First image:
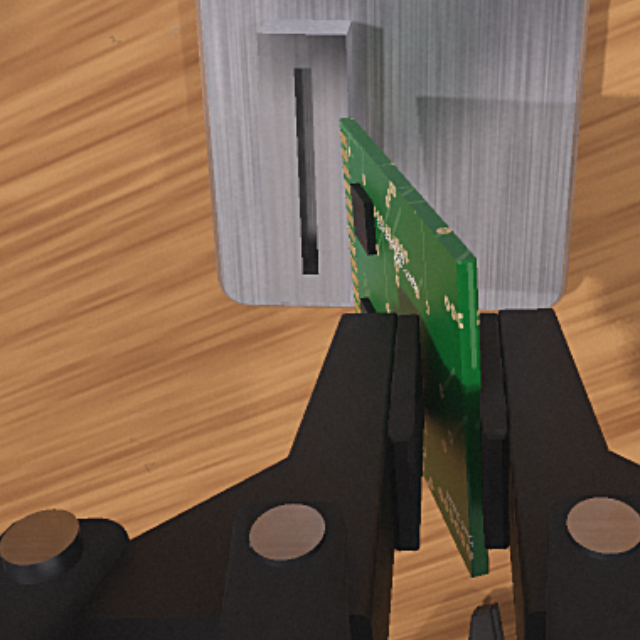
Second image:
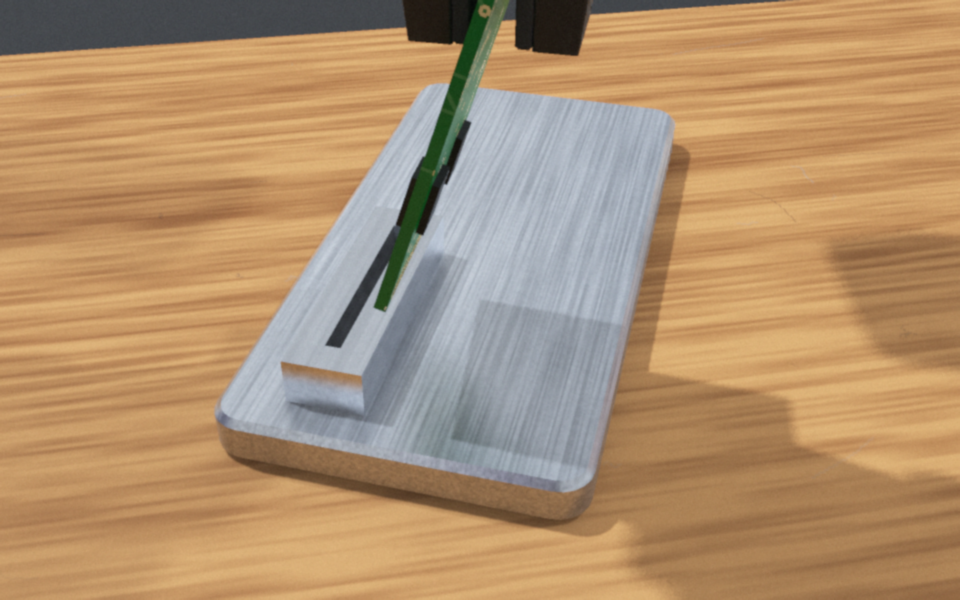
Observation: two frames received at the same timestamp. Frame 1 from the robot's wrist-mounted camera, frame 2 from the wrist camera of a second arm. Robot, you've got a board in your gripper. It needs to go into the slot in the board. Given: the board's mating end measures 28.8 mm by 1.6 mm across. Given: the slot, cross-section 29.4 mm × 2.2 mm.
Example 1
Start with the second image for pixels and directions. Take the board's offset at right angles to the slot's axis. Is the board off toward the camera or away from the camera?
toward the camera
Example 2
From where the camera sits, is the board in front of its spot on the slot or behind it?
in front
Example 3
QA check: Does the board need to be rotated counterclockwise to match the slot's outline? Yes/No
No
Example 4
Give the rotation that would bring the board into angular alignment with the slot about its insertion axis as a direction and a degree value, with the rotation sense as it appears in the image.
clockwise 3 deg
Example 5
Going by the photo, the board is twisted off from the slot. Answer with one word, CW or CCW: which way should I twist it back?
CW
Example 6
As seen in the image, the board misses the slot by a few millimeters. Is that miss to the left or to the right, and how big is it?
To the right, 5.3 mm
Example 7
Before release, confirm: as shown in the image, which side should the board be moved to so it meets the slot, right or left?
Left
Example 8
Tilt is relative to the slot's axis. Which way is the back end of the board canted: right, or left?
It's canted right.
